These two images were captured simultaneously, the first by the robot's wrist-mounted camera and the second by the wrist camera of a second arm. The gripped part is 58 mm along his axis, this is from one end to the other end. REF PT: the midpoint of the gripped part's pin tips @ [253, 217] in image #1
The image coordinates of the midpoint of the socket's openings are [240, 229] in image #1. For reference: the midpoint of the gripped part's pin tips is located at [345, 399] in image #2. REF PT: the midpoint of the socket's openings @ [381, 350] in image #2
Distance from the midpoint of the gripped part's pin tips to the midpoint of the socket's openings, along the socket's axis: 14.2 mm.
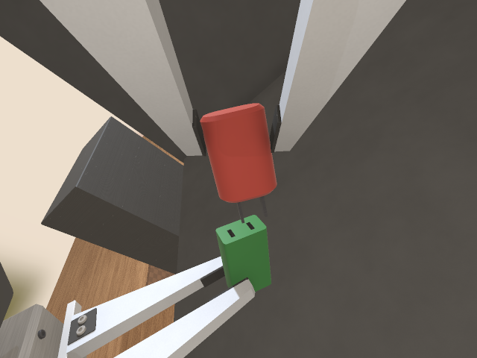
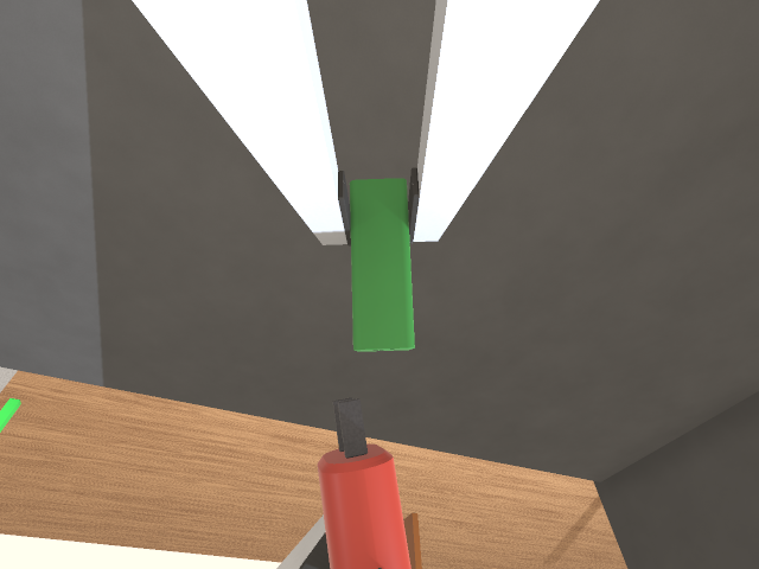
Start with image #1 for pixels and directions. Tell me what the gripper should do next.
Tilt the gripped part's tail end 4 deg right and 6 deg closer to the camera, pivoting on its leading end. Turn it 14 deg counterclockwise, as seen from its tail end. Shift the gripped part 8.2 mm left and 8.9 mm farther from the camera. Then push it straight in.
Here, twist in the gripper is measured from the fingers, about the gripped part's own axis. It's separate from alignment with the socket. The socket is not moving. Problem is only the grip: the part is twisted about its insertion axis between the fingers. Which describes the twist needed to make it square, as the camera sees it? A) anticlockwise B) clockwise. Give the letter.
B
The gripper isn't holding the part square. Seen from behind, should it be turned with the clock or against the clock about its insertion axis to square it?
It should be turned with the clock.
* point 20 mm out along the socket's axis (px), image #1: [236, 201]
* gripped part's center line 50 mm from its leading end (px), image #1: [234, 126]
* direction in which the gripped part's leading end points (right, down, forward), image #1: [0.20, 0.91, 0.37]
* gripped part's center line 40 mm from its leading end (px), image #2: [366, 545]
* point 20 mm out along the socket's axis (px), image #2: [383, 420]
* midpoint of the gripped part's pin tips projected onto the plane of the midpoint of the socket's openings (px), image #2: [344, 351]
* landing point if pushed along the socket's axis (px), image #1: [256, 237]
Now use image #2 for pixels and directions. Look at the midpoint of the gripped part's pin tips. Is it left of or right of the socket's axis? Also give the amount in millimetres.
left, 11.0 mm
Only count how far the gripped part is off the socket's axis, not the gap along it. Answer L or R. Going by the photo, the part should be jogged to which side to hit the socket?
R
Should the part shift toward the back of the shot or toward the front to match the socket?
Toward the front
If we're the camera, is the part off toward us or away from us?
away from us
